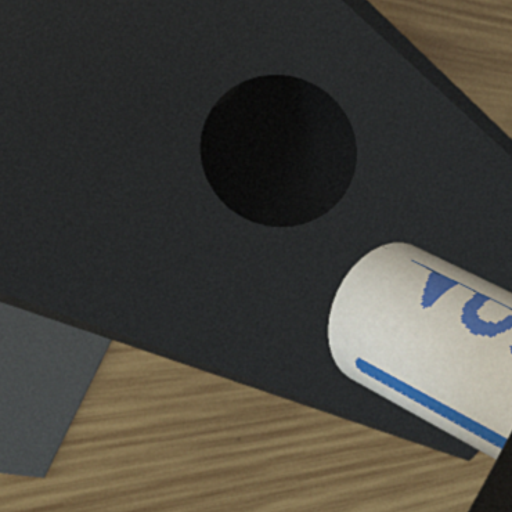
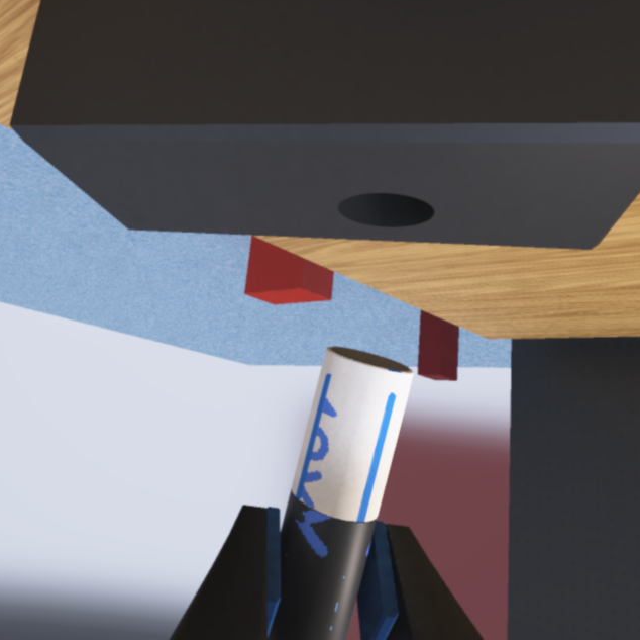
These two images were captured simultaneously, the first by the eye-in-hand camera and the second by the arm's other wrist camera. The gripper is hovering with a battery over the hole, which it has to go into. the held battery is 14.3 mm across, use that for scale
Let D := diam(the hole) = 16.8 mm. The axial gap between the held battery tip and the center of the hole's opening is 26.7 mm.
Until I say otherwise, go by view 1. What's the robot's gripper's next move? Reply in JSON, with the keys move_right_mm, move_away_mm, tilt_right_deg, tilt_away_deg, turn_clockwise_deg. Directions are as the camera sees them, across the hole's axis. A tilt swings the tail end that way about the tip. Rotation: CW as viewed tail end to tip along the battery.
{"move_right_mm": 3.2, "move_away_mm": -1.6, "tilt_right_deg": -17, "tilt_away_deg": -7, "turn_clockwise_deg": 0}
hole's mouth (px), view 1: (283, 155)
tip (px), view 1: (385, 313)
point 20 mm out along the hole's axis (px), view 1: (368, 247)
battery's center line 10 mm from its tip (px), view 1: (463, 354)
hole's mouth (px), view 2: (385, 211)
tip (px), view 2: (369, 357)
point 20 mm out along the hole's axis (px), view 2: (377, 321)
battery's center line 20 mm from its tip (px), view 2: (339, 477)
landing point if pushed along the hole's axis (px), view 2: (381, 203)
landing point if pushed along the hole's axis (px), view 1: (270, 184)

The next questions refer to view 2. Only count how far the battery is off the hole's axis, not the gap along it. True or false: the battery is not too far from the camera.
True

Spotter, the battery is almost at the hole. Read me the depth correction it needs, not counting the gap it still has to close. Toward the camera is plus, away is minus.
-3 mm
